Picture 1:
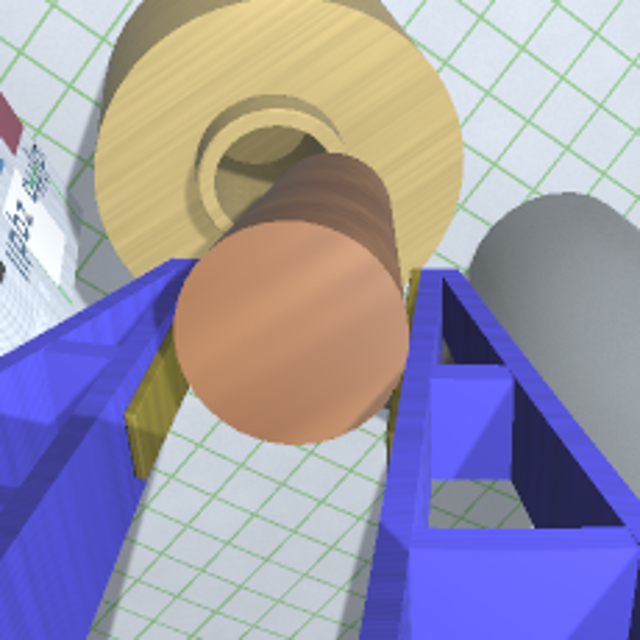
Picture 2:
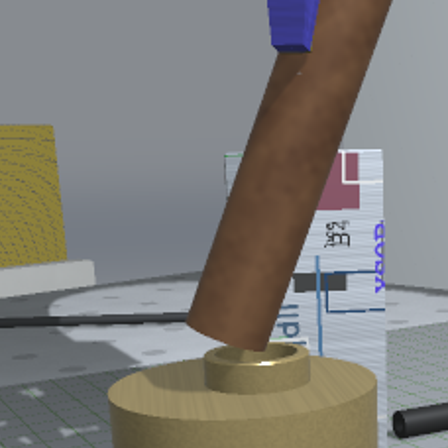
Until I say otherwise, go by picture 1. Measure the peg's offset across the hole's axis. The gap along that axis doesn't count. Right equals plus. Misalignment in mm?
6.9 mm
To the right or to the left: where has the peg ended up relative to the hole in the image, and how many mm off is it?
To the right, 6.9 mm
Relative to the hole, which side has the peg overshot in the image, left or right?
Right
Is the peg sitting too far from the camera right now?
Yes
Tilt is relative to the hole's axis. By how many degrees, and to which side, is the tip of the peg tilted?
6° to the right
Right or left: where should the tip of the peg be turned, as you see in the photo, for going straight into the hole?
left
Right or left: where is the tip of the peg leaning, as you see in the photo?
right
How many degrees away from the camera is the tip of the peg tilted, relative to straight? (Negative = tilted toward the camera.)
22°
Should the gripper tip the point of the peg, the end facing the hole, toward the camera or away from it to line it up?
Toward the camera
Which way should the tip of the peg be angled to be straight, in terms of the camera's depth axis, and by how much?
Toward the camera, 22°
